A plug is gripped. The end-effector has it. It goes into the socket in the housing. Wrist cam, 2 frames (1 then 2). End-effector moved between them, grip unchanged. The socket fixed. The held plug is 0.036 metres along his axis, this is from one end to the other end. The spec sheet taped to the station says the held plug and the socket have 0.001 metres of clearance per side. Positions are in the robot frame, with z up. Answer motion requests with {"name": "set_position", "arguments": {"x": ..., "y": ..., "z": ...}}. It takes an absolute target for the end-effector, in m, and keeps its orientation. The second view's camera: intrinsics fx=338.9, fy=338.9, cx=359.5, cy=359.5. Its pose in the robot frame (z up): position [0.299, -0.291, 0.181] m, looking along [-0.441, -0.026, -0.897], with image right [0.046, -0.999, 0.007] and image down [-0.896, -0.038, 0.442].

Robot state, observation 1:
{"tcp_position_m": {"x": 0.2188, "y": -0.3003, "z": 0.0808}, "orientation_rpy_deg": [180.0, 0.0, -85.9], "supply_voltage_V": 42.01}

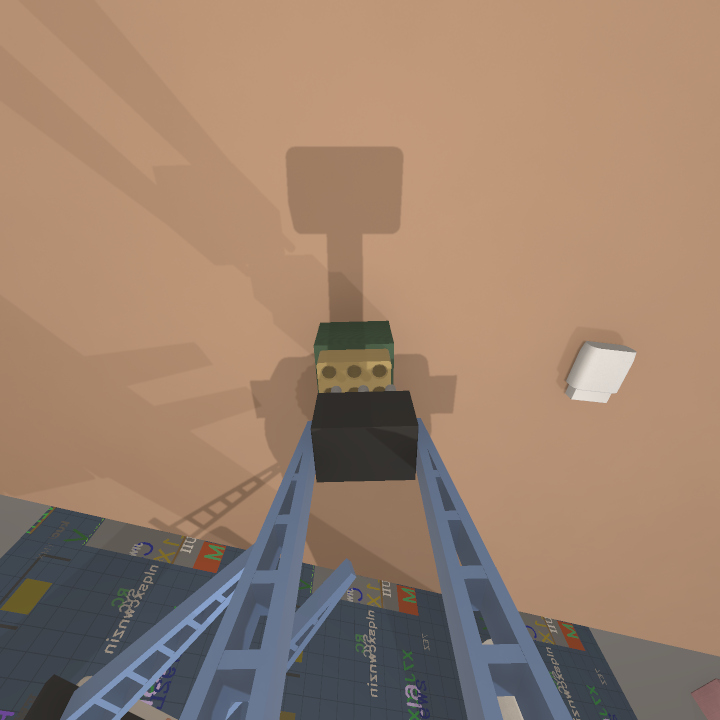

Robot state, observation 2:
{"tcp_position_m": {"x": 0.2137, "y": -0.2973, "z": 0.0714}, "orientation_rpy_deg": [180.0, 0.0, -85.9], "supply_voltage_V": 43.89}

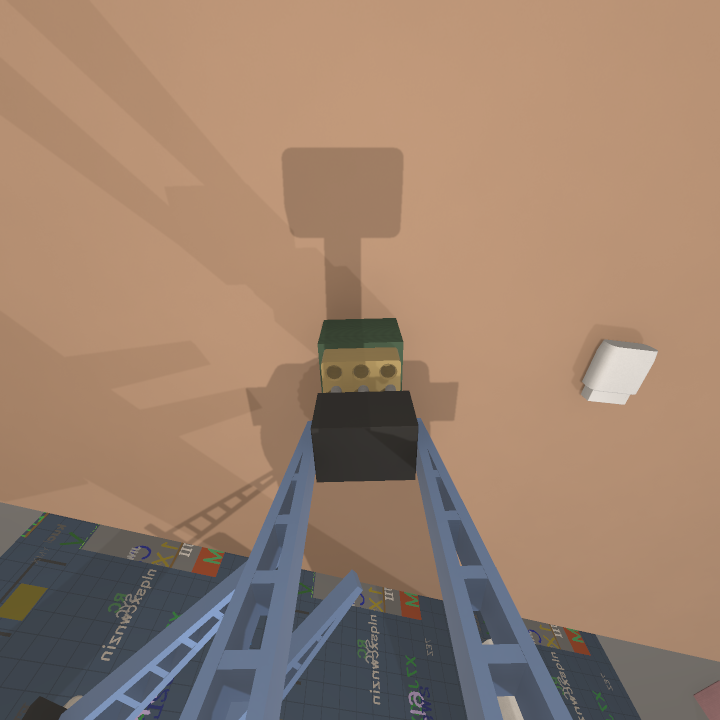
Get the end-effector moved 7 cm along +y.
{"name": "set_position", "arguments": {"x": 0.2137, "y": -0.2273, "z": 0.0714}}
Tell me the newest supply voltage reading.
43.89 V
